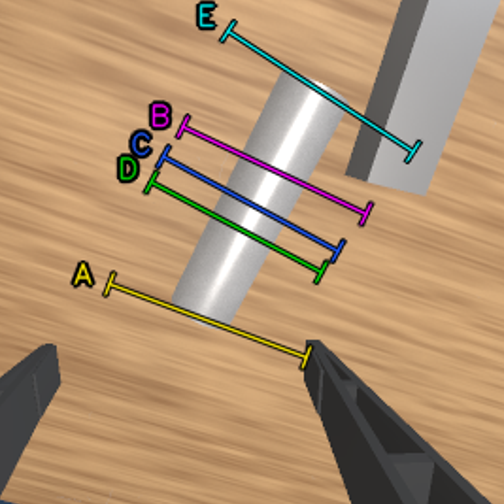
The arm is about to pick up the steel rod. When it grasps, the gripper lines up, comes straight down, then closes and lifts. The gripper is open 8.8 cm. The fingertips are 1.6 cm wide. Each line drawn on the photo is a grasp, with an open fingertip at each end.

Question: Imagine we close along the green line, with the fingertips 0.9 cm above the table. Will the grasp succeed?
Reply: Yes.
